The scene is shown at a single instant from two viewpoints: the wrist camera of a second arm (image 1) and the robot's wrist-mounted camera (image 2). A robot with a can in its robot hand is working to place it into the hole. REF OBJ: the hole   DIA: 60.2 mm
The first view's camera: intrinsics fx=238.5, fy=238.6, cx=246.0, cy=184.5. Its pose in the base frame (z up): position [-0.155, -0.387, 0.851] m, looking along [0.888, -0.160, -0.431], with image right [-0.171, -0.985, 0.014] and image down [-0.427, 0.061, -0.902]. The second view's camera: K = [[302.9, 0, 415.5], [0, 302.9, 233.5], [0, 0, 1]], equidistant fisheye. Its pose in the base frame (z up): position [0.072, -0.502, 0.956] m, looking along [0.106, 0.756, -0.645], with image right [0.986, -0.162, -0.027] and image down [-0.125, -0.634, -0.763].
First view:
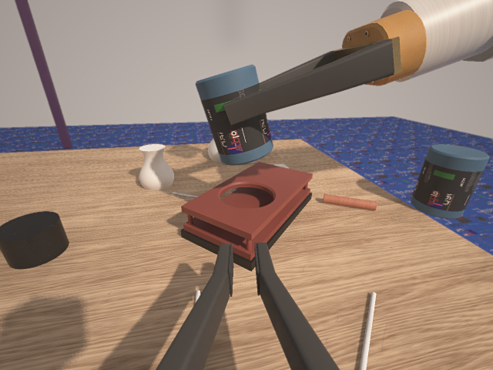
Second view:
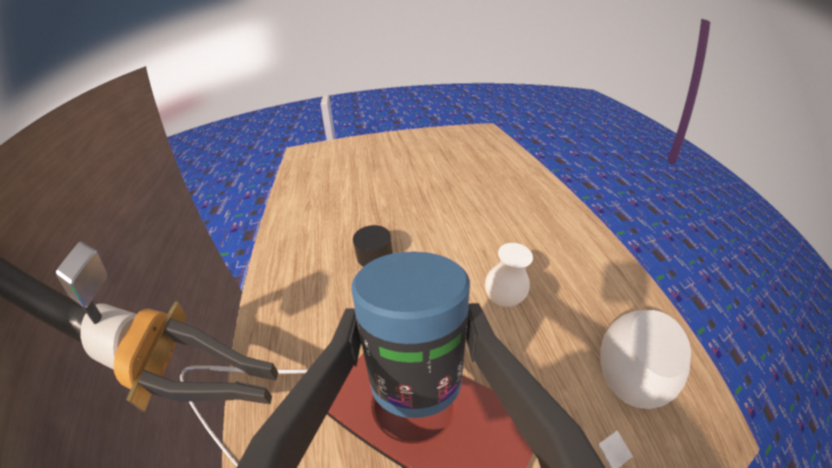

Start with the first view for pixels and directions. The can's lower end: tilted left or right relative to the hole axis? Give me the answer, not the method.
right

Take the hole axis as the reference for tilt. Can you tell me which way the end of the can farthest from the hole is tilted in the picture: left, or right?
Left

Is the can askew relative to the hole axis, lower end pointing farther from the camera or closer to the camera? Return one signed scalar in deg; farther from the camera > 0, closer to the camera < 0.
1

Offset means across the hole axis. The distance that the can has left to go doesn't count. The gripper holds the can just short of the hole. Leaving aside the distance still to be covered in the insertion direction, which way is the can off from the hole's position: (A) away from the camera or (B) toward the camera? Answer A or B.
A

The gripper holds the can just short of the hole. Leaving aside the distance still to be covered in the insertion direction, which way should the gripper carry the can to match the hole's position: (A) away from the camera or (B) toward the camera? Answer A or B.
B
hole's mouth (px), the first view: [247, 193]
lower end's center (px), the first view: [247, 154]
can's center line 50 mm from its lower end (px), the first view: [233, 105]
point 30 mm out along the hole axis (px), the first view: [247, 168]
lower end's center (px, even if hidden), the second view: [416, 382]
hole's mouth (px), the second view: [413, 403]
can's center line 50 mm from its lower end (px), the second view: [412, 324]
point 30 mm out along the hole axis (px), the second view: [412, 390]
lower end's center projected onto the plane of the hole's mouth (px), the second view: [417, 403]
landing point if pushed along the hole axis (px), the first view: [246, 192]
